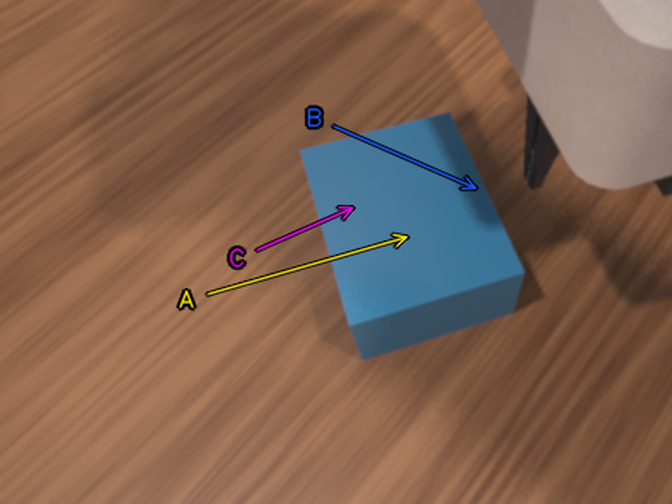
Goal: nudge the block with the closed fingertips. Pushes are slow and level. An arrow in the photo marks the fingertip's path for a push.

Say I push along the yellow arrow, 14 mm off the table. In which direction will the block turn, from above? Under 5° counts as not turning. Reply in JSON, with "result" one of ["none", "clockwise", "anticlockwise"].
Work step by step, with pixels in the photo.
The push goes from [207, 294] to [406, 237].
In the photo, it goes mostly right.
The center of mass is at [407, 232].
The push's line passes through the center of mass.
Pushing right, through the center of mass, slides it with almost no turn.
Answer: {"result": "none"}
